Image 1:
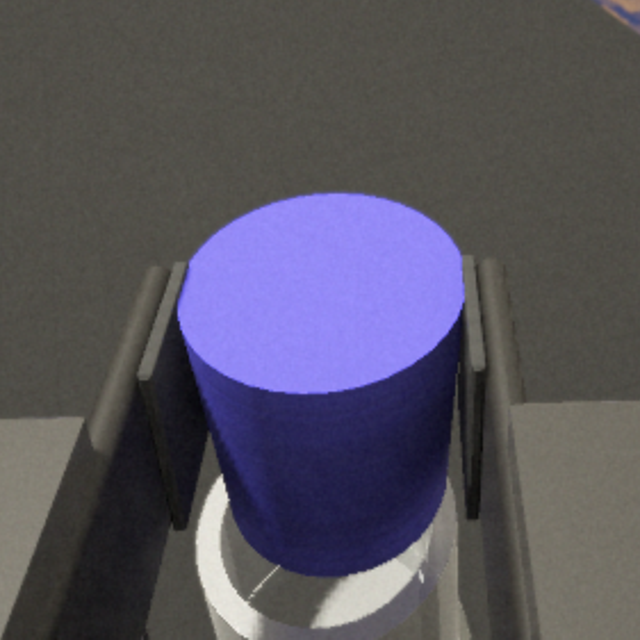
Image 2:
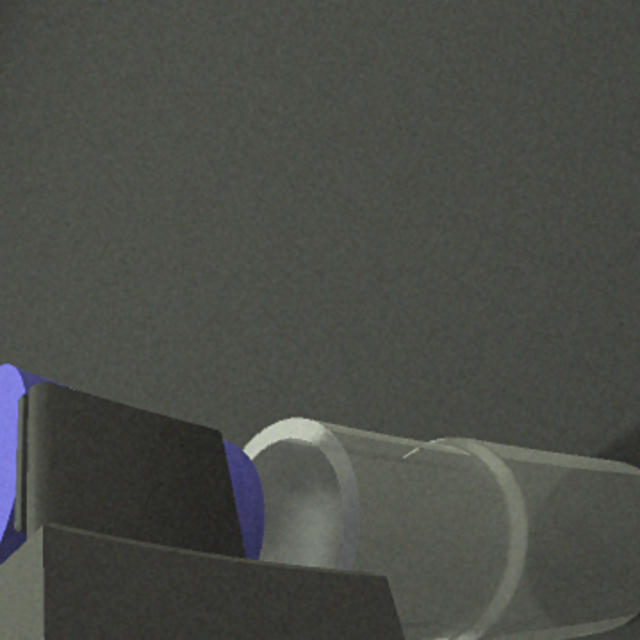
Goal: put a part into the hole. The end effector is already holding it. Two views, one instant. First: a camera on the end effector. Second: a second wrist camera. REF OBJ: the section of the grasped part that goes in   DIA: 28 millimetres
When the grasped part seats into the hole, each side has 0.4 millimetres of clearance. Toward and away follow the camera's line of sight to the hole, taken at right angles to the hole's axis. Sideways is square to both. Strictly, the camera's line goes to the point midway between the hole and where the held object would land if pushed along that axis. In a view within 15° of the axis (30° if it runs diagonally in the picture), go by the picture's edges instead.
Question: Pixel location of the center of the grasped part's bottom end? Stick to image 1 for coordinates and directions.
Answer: (339, 471)
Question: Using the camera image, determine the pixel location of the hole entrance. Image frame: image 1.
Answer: (327, 517)
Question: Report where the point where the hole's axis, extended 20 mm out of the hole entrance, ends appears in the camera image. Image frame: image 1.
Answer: (313, 419)
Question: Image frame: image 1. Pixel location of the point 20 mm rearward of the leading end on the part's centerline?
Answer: (329, 353)
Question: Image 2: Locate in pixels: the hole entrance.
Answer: (275, 532)
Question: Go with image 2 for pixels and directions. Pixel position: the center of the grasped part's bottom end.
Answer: (199, 537)
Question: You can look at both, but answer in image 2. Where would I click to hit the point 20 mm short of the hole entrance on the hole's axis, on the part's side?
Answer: (154, 515)
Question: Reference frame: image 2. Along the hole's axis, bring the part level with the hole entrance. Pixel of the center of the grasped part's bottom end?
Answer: (295, 548)
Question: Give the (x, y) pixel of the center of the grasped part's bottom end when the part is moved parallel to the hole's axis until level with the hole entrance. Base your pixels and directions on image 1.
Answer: (349, 547)
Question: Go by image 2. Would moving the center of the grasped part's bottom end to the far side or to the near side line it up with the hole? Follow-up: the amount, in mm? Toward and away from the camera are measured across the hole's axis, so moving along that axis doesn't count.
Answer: far side, 5.0 mm
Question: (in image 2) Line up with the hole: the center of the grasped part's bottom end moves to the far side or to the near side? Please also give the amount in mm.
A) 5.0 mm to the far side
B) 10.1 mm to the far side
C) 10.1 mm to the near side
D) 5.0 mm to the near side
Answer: A
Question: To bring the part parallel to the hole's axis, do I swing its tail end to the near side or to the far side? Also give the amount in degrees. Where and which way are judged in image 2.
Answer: far side, 1°
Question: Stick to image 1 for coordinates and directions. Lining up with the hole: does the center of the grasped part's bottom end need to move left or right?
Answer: left
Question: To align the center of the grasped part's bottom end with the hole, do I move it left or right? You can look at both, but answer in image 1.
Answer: left
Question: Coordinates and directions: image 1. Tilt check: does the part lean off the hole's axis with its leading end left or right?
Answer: left
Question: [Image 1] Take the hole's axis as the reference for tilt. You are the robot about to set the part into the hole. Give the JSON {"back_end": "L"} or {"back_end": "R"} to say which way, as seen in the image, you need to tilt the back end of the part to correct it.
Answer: {"back_end": "L"}
